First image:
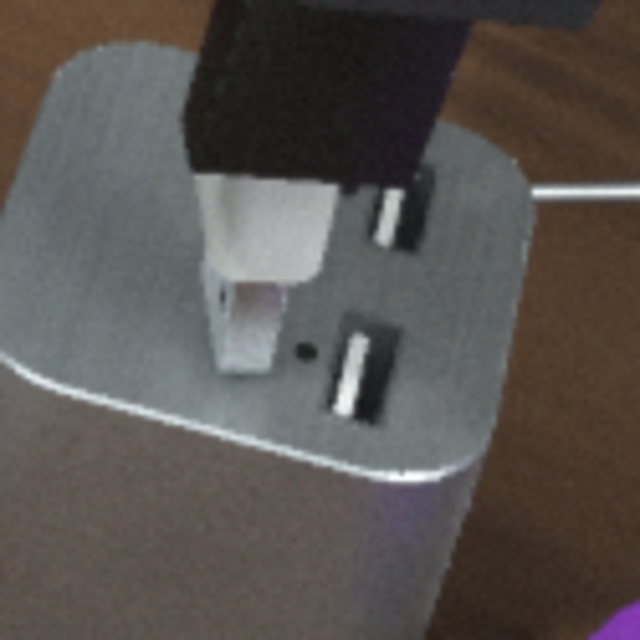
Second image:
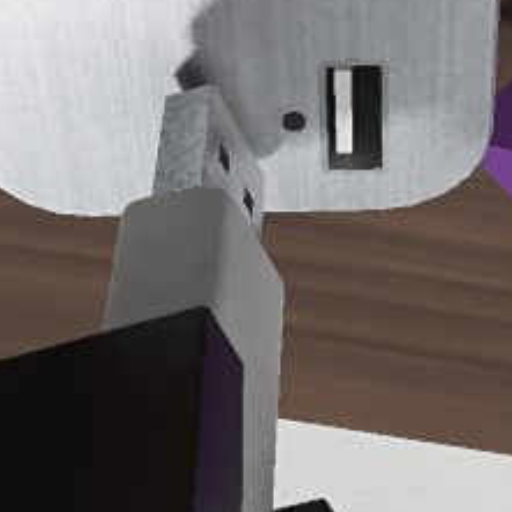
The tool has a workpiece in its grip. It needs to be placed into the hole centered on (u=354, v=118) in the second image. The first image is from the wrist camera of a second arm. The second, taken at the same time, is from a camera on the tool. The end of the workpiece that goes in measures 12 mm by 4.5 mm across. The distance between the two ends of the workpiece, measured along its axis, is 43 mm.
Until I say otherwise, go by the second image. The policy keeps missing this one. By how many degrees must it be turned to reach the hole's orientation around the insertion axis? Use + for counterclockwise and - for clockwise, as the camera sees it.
-18°
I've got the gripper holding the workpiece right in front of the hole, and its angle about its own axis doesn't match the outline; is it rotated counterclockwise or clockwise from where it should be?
It's rotated 18° counterclockwise from where it should be.
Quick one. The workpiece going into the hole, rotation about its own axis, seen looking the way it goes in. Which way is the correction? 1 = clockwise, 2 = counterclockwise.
1
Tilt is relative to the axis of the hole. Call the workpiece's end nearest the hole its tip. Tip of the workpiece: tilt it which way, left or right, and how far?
2° to the left
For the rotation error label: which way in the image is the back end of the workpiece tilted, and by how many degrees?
Left, 2°
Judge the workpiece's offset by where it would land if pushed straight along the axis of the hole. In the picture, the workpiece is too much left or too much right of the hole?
Too much left
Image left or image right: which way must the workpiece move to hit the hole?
Image right
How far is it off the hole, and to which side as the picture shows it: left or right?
11.8 mm to the left
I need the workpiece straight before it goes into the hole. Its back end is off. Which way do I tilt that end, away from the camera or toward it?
Toward the camera.
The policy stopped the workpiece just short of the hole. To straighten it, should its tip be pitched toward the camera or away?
Its tip should be pitched away from the camera.
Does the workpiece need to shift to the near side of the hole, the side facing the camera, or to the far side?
near
